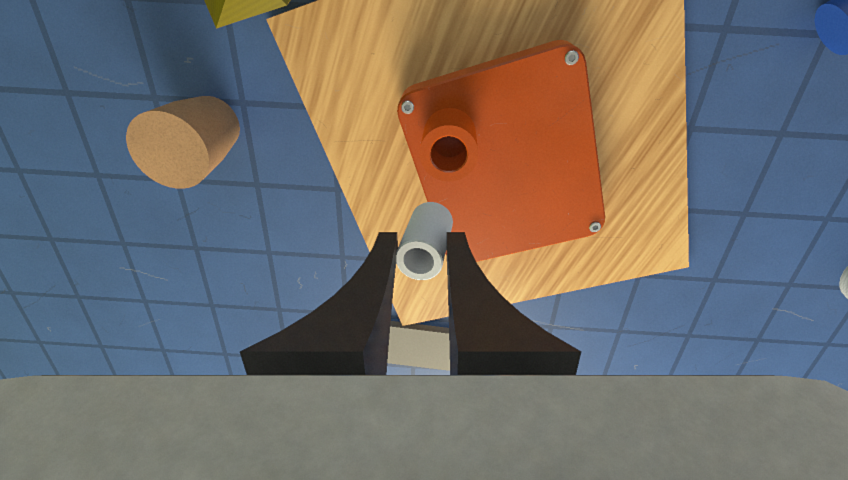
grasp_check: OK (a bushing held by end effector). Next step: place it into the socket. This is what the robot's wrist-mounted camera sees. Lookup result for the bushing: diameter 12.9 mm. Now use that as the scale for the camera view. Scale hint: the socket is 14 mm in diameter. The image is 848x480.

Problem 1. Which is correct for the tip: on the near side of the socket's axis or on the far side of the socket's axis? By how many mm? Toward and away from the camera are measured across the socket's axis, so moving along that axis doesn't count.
Far side, 5.6 mm

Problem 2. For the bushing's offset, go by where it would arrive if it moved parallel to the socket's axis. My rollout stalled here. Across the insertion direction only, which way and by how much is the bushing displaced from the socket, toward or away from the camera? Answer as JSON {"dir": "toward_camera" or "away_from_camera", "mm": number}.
{"dir": "away_from_camera", "mm": 5.6}

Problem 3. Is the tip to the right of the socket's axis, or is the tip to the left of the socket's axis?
Left

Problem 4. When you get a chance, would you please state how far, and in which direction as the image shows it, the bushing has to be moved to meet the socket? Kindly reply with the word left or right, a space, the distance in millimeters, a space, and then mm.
right 4.0 mm

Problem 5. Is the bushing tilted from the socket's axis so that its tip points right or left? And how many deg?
Right, 6.3°

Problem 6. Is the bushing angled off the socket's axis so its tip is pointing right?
Yes
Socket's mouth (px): (448, 154)
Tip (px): (432, 220)
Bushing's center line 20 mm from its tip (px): (420, 255)
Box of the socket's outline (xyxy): [430, 136, 466, 171]
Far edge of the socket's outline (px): (447, 171)
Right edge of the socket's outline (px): (466, 155)
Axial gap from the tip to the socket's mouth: 43.5 mm
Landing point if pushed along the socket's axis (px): (437, 167)
